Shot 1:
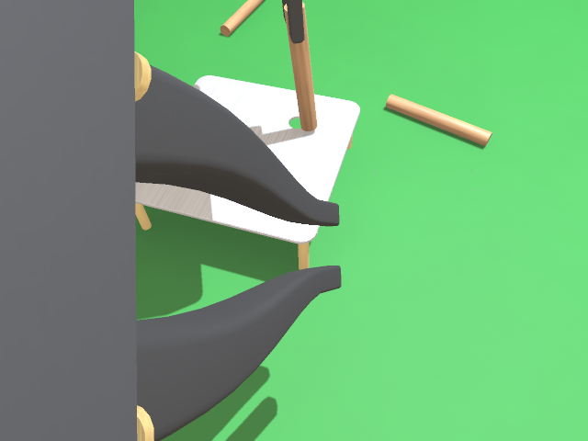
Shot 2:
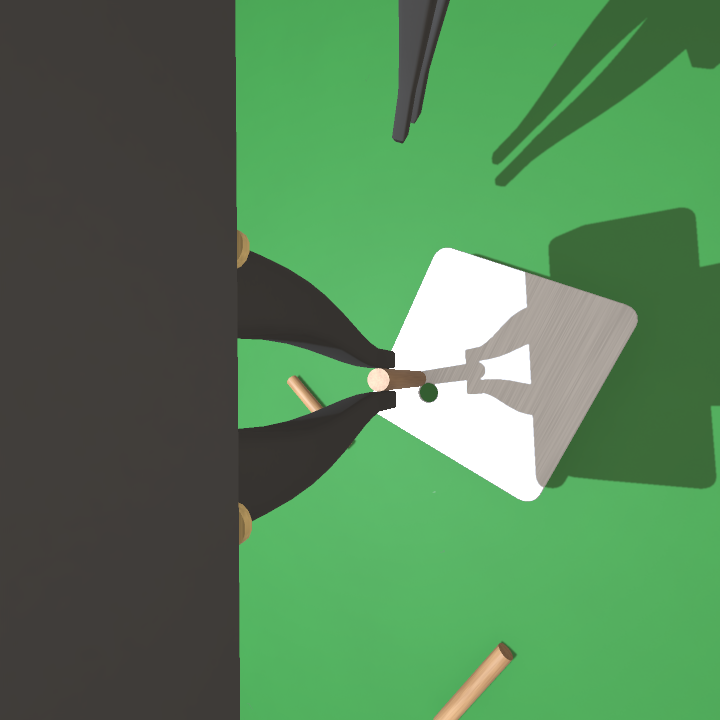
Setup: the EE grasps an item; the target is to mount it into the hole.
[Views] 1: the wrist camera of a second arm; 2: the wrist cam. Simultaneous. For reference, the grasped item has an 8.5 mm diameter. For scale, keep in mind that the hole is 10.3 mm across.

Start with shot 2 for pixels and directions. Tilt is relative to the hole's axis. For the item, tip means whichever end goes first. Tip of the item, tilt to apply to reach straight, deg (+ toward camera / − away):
6°

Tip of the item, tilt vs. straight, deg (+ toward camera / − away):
-6°

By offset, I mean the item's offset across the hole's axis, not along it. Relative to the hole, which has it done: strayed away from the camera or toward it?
away

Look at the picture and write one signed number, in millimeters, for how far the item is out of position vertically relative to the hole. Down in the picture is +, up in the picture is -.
-8 mm

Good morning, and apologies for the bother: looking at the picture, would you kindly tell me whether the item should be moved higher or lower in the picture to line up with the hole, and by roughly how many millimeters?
Lower, by 8 mm
